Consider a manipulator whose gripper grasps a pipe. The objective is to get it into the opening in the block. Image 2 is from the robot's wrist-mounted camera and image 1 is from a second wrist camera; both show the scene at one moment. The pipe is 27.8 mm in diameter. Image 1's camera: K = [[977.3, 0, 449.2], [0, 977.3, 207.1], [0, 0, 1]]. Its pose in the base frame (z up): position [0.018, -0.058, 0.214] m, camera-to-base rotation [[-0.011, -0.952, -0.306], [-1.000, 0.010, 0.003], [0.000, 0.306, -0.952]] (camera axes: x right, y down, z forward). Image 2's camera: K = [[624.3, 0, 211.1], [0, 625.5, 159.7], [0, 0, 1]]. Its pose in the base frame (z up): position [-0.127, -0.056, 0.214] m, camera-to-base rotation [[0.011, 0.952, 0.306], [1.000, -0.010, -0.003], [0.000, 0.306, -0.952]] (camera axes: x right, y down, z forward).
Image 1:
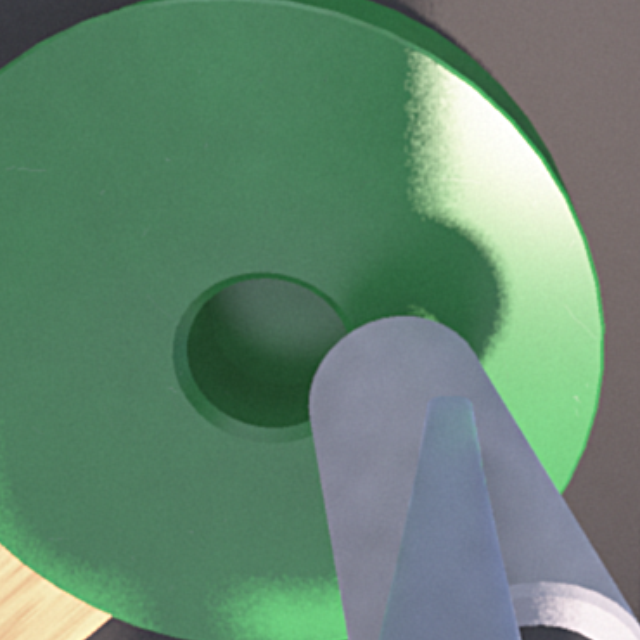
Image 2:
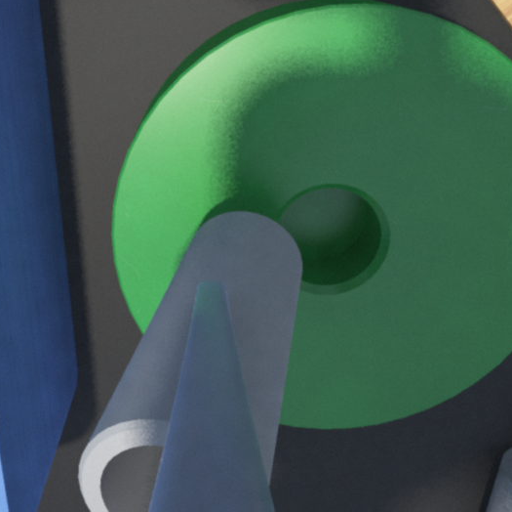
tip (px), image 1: [398, 400]
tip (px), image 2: [244, 263]
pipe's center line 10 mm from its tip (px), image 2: [237, 285]
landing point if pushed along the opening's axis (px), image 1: [402, 361]
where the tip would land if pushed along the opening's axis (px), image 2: [242, 240]
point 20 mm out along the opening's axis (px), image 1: [243, 421]
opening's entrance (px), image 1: [267, 360]

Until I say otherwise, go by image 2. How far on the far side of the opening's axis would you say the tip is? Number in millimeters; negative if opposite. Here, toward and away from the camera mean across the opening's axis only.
-6.3

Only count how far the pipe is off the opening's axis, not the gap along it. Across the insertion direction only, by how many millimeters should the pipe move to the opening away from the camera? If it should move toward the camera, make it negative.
+6.3 mm
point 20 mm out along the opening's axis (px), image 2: [344, 278]

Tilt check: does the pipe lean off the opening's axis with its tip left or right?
right
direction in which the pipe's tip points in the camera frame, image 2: [0.21, -0.35, 0.91]
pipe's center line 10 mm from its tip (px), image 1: [409, 429]
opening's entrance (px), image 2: [329, 241]

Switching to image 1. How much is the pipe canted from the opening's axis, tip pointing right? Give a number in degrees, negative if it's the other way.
-11

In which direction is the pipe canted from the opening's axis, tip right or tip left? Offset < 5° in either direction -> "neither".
left
